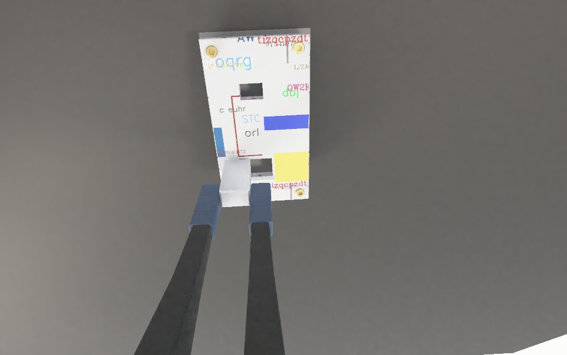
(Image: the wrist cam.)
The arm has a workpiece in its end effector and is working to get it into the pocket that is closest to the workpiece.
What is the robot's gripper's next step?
Move the workpiece 11.4 mm to the right and 1.1 mm away from the viewer. Then slide it straight in.
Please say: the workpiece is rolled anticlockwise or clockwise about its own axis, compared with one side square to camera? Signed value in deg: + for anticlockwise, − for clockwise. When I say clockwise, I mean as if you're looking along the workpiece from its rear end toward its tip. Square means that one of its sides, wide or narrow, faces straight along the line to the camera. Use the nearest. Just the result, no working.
9
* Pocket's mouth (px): (257, 169)
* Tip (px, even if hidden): (238, 166)
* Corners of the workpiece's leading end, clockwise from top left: (226, 160), (248, 159), (249, 171), (227, 172)
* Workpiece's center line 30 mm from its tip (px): (235, 193)
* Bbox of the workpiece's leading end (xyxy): [226, 159, 249, 172]
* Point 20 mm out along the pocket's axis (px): (257, 187)
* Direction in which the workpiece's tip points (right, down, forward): [-0.09, -0.47, 0.88]
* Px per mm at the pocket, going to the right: 1.7
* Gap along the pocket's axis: 0.4 mm
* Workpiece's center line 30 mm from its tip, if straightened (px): (233, 194)
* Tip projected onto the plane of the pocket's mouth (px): (238, 165)
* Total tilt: 2°
